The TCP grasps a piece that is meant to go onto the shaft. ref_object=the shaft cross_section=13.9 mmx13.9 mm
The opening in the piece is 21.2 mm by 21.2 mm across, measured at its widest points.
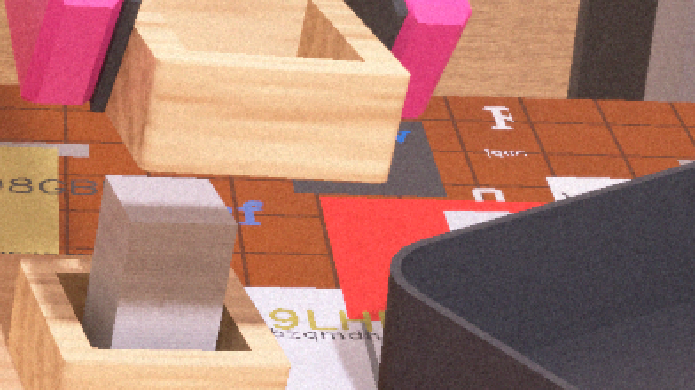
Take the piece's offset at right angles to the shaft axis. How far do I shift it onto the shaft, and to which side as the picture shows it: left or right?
5.6 mm to the left
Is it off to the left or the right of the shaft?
right
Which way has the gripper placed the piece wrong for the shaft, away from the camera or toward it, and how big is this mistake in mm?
Toward the camera, 17.1 mm.
